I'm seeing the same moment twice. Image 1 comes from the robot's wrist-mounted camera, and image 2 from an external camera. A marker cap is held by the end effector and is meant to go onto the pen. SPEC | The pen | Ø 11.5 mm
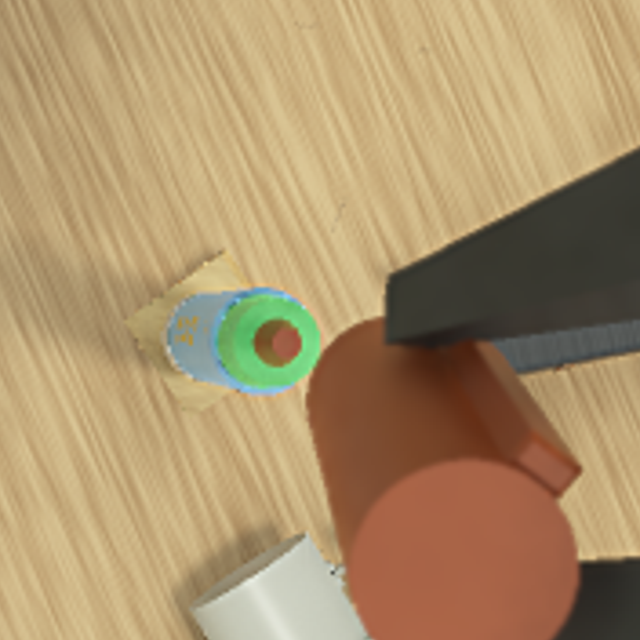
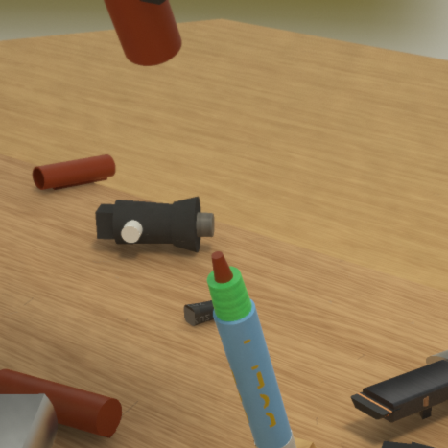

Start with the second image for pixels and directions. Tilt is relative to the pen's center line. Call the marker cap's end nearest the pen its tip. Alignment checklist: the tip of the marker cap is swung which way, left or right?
right
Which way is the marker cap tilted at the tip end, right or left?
Right
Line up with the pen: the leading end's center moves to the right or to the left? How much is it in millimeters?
0 mm
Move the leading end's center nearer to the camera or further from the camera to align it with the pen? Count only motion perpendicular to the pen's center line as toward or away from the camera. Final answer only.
further
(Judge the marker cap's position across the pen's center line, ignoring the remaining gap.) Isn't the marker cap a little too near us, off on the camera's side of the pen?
Yes
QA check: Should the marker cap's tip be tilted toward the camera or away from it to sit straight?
The tip should be tilted 11.3° toward the camera.
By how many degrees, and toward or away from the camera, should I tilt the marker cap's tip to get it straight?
11.3 degrees, toward the camera.
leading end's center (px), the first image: (391, 400)
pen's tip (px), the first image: (287, 343)
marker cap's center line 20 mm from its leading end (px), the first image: (415, 457)
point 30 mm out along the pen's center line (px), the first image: (327, 346)
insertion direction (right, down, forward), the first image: [-0.11, -0.15, 0.98]
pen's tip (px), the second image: (217, 255)
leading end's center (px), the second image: (153, 47)
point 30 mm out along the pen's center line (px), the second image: (191, 172)
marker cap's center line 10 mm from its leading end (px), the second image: (141, 14)
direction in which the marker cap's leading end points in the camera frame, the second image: [0.04, 0.55, 0.83]
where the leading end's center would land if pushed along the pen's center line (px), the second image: (219, 263)
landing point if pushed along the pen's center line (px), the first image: (279, 377)
